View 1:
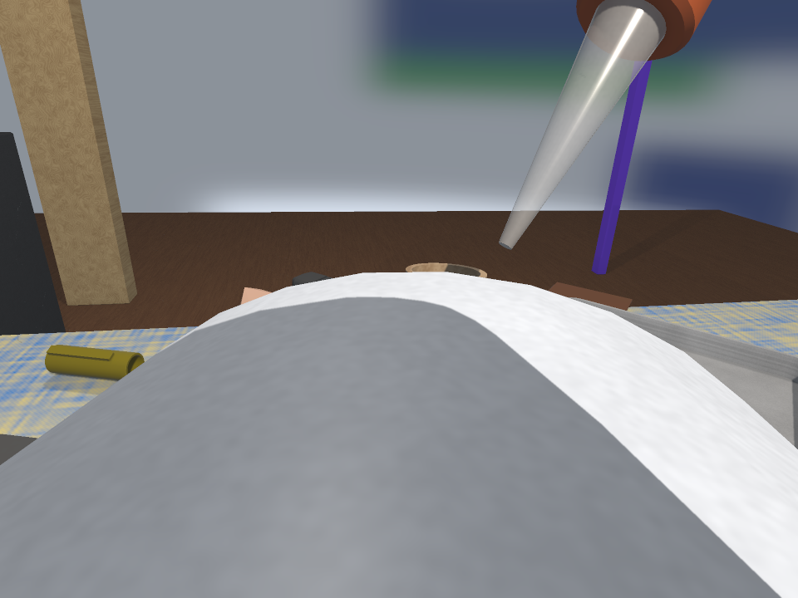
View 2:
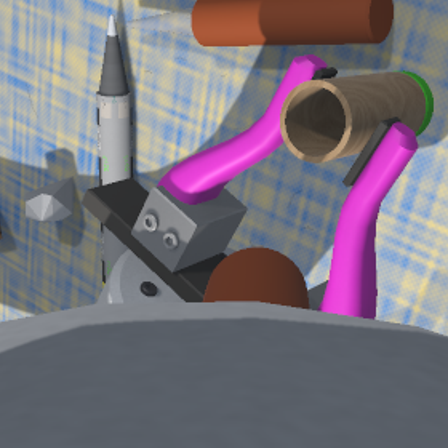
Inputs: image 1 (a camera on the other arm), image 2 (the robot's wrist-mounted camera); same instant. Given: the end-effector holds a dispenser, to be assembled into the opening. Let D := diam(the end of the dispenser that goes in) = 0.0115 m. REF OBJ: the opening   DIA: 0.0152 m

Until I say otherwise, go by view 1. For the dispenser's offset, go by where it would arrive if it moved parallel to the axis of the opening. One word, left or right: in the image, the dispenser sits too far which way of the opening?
right

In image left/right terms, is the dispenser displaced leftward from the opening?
No

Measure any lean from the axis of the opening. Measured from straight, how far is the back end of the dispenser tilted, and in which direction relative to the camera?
20°, away from the camera

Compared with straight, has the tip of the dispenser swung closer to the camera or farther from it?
closer

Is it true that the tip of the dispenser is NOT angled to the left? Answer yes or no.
no

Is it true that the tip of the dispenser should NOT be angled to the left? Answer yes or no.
yes

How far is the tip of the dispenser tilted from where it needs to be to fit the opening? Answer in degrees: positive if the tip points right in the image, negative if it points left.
-24°

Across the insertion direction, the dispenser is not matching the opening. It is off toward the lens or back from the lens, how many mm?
Toward the lens, 27 mm.

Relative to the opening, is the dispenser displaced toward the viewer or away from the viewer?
Toward the viewer
